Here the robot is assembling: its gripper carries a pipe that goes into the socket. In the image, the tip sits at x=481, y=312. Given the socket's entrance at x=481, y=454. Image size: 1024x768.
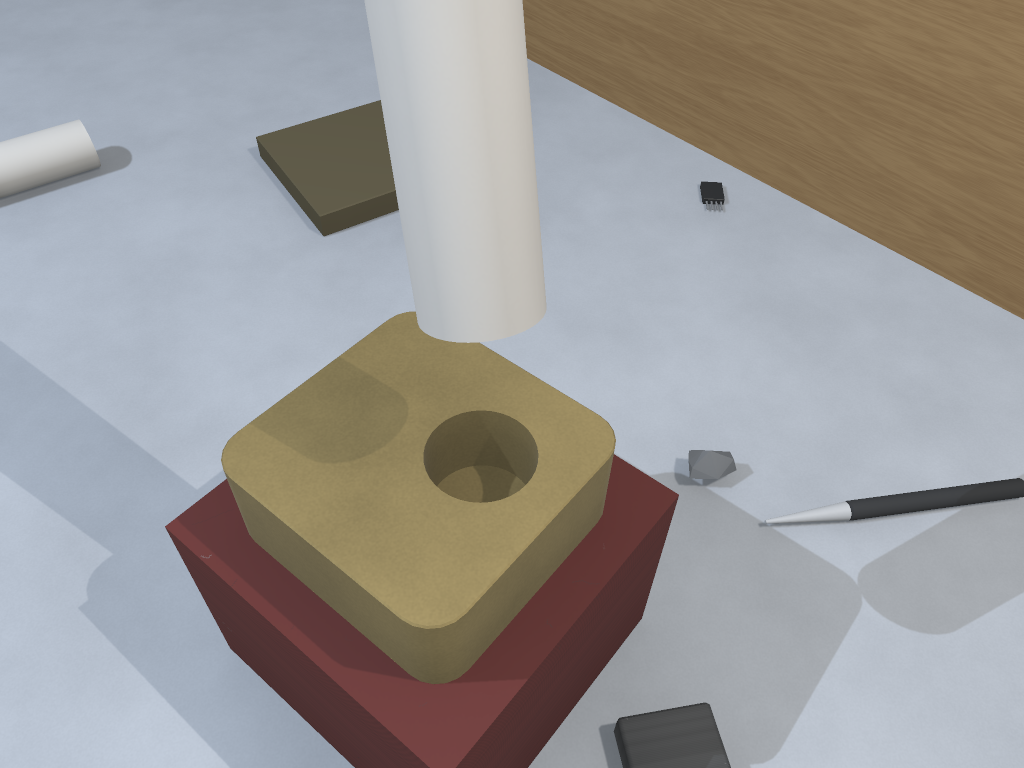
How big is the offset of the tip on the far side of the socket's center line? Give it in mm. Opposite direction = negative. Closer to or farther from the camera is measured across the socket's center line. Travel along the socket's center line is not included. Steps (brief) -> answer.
Tip at x=481, y=312, socket at x=481, y=454
Gap along the axis ≈ 48.2 mm
Pushed straight in, it lands at x=483, y=458
Its miss has a component of 4.5 px closer to the camera
Scale that way ≈ 3.33 px/mm
Offset = 4.5 / 3.33 = 1.4 mm
Answer: -1.4
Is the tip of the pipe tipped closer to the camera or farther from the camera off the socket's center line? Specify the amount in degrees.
18° closer
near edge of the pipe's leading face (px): x=480, y=342
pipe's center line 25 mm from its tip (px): x=466, y=188
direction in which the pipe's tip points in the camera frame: [0.09, 0.86, 0.50]
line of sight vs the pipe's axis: 65°
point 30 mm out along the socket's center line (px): x=480, y=370
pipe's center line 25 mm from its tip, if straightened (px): x=481, y=208
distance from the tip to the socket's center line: 1.4 mm
